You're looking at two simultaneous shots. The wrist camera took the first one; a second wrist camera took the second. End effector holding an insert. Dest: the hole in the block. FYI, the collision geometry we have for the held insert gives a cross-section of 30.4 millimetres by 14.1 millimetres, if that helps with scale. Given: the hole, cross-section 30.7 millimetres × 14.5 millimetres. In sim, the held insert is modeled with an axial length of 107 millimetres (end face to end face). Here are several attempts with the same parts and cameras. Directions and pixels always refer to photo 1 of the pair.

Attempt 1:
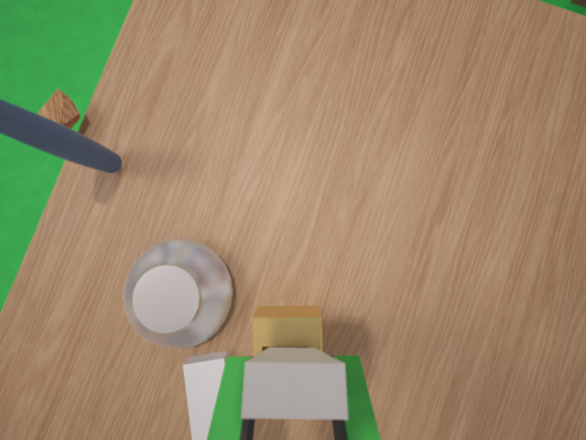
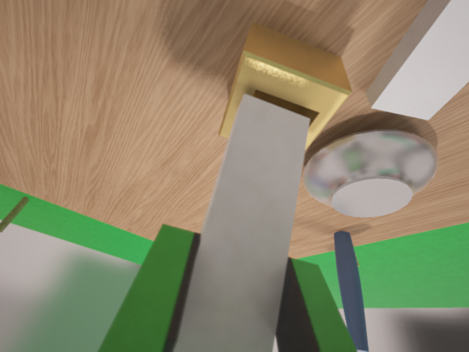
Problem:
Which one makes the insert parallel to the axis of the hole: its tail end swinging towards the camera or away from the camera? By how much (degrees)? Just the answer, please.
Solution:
away, 19 degrees
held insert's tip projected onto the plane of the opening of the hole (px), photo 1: (291, 357)
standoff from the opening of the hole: 3 mm

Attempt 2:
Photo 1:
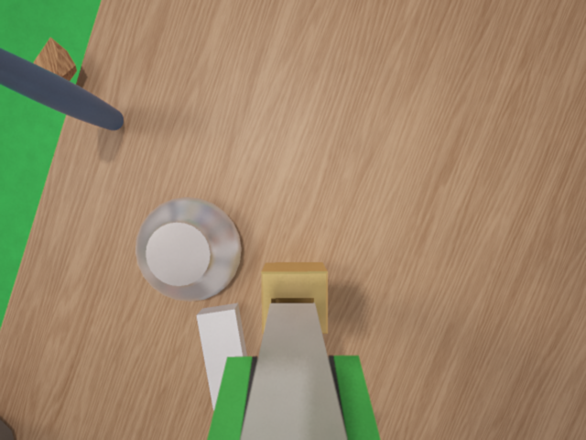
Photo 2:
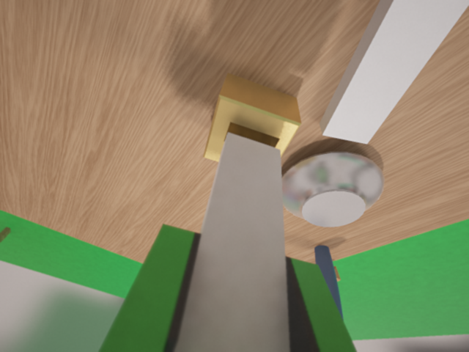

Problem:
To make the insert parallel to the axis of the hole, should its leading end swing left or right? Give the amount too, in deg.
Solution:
0 degrees

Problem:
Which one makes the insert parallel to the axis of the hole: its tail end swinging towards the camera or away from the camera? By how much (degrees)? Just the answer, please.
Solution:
0 degrees
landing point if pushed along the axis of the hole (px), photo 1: (292, 307)
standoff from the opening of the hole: 10 mm

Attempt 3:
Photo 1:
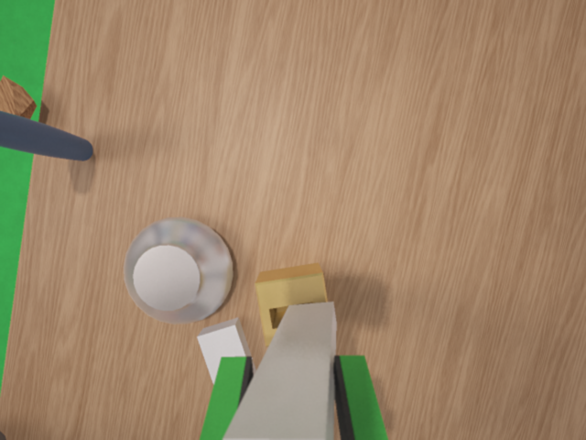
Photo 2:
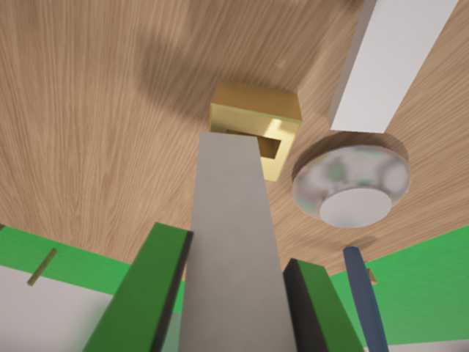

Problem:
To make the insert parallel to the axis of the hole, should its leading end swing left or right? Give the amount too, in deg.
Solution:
left, 10 degrees
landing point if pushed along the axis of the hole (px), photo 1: (312, 311)
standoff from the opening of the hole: 3 mm
